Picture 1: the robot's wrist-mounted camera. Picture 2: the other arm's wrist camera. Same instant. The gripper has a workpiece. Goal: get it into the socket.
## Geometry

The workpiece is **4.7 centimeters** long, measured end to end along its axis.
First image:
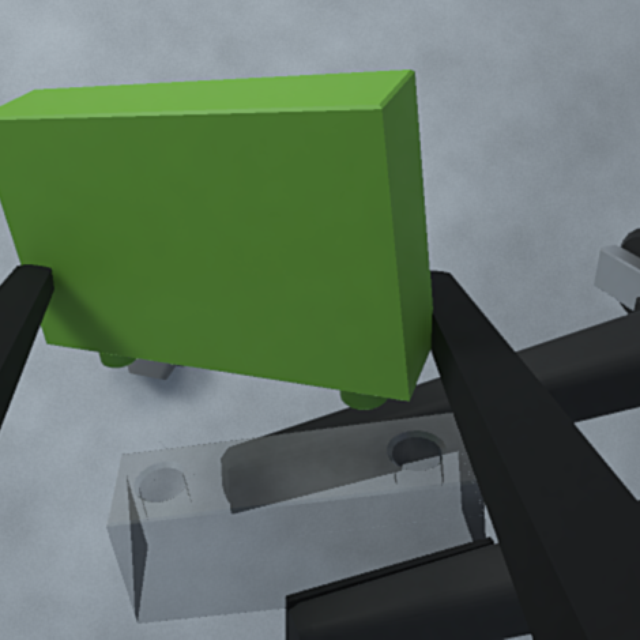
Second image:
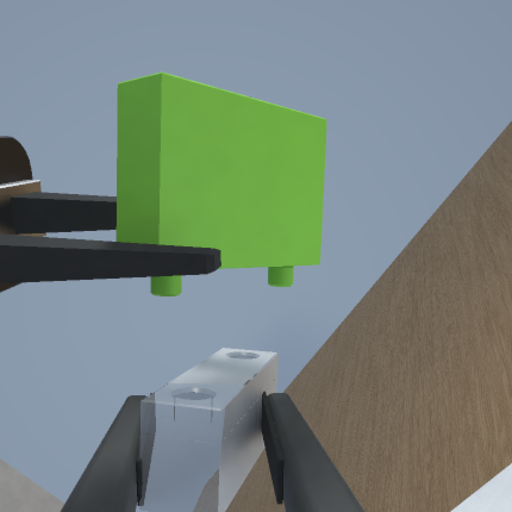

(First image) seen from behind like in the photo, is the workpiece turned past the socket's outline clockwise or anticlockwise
clockwise
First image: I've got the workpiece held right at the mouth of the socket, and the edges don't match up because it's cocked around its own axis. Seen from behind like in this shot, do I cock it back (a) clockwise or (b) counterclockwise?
b
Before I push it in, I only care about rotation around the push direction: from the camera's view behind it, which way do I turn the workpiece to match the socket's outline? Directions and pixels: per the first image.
Counterclockwise
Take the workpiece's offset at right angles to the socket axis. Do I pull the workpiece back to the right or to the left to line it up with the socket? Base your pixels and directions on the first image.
right
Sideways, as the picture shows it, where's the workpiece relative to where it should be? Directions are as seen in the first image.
Too far left
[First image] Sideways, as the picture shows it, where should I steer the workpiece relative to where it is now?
Further right
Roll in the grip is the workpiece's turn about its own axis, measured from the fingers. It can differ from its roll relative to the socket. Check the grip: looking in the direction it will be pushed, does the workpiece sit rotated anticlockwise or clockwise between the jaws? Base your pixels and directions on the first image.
It sits rotated clockwise between the jaws.
